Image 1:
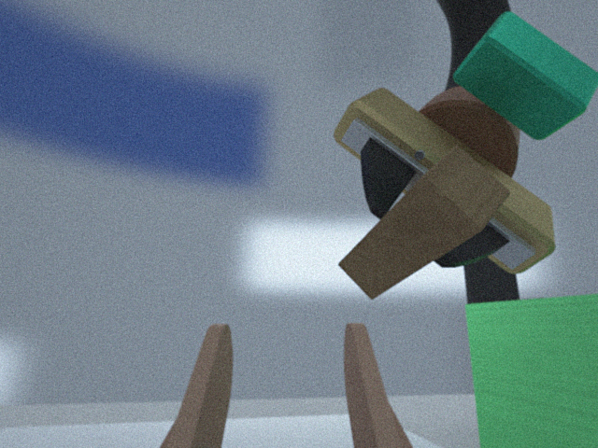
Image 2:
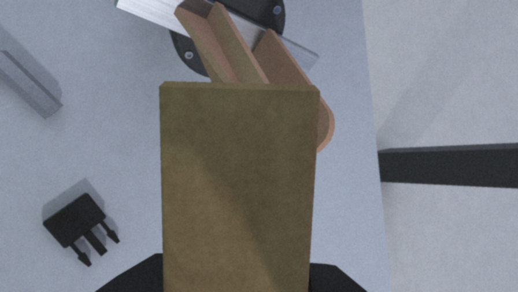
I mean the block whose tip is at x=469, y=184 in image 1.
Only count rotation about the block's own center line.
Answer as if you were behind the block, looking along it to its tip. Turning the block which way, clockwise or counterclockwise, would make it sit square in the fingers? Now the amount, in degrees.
clockwise, 7°
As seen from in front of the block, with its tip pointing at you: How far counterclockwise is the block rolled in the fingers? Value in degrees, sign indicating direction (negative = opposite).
-7
